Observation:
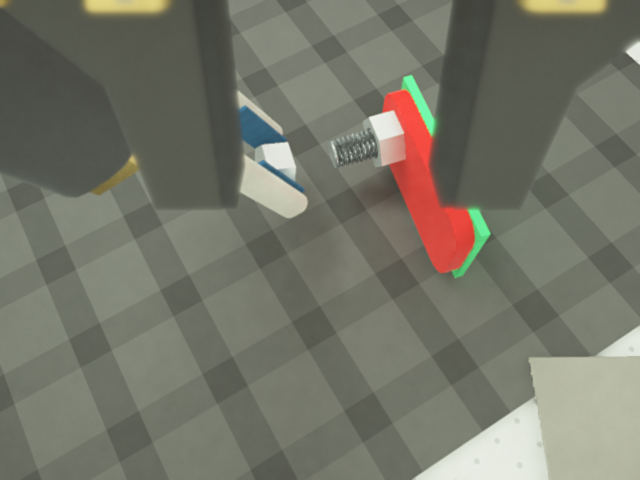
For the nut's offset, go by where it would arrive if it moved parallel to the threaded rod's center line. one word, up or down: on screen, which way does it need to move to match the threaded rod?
up
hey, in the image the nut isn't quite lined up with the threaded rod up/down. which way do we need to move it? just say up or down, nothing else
up
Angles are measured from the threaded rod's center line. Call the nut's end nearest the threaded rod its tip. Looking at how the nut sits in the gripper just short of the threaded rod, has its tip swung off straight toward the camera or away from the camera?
Its tip has swung 12° away from the camera.
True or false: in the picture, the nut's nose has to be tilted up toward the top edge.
True
